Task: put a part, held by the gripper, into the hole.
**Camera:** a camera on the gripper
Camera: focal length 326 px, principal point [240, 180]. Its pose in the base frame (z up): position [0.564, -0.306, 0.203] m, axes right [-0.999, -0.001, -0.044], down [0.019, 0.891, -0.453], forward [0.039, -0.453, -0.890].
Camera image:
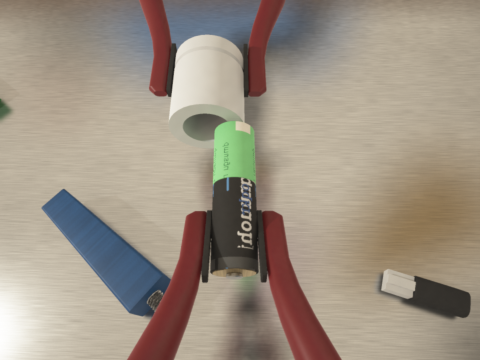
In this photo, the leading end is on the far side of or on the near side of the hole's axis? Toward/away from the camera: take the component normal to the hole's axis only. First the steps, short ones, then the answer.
Leading end at [234, 132], hole at [206, 128]
Gap along the axis ≈ 0.1 mm
Pushed straight in, it lands at [234, 131]
Its miss has a component of 2.4 px to the far side
Scale that way ≈ 1.62 px/mm
Offset = 2.4 / 1.62 = 1.5 mm
So: far side
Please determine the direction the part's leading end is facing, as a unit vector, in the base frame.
[0.01, -1.00, 0.01]
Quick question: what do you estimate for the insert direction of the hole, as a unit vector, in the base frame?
[0.01, -1.00, 0.01]
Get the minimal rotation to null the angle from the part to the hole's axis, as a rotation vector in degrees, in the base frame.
[0, 0, 0]
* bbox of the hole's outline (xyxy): [182, 113, 230, 141]
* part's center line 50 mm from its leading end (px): [234, 273]
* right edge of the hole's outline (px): [230, 129]
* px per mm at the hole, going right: 2.8
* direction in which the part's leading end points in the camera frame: [-0.01, -0.90, 0.44]
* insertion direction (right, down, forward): [-0.01, -0.90, 0.44]
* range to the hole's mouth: 11.8 cm
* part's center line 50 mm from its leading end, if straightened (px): [234, 273]
